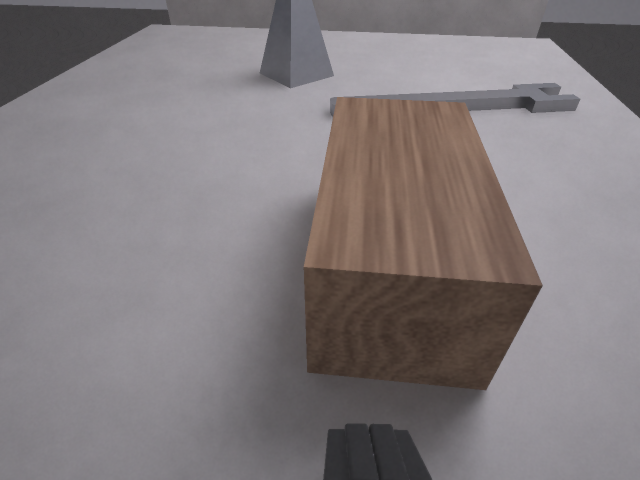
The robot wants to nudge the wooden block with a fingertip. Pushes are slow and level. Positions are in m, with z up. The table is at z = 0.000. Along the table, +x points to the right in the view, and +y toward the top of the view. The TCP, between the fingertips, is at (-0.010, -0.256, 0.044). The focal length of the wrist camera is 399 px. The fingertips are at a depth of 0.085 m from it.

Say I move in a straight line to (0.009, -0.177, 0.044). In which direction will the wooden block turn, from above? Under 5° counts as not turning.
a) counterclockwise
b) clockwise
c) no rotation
c
